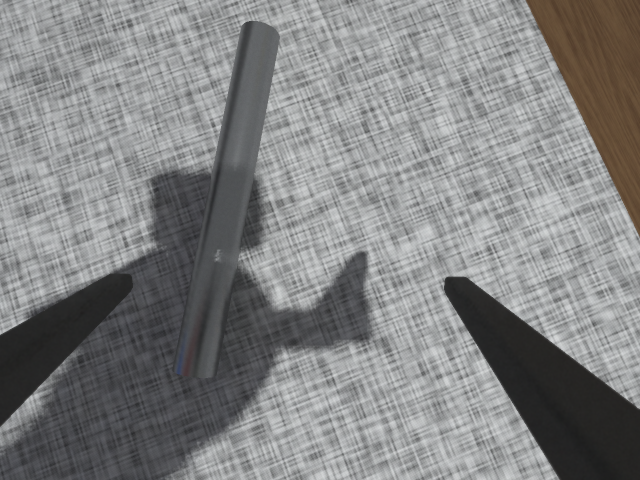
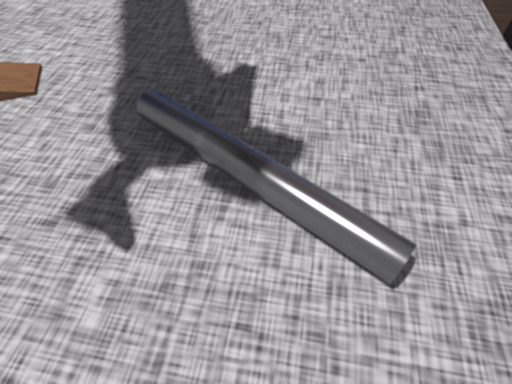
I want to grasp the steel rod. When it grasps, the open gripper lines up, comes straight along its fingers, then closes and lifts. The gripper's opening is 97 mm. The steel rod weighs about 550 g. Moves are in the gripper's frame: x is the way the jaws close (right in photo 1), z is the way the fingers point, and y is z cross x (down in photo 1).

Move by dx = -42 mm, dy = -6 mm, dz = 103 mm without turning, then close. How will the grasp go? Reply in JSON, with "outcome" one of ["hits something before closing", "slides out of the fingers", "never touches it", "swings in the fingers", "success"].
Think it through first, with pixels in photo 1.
Open fingertips: (135, 194) and (314, 196)
Their height above the table: 7 mm
Way in: clear.
The fingers overlap it by 18 mm from their tips.
Width at the pads: 23 mm
Once gripped, the pads press on it about 10° from head-on.
Weight: about 550 g
Center of mass: (229, 194)
The pads can hold that.
Answer: {"outcome": "success"}

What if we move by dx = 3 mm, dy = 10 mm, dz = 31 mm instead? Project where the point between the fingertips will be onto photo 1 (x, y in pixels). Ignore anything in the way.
(303, 274)

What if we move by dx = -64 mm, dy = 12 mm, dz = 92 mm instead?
(181, 233)

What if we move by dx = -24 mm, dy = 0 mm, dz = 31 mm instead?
(230, 249)

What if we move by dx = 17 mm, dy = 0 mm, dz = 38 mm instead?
(337, 244)

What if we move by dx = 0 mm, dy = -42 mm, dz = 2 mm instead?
(286, 144)

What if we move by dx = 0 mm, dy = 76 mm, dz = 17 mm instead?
(294, 438)

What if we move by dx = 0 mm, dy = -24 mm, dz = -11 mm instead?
(283, 216)

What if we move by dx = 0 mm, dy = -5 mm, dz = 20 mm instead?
(292, 246)
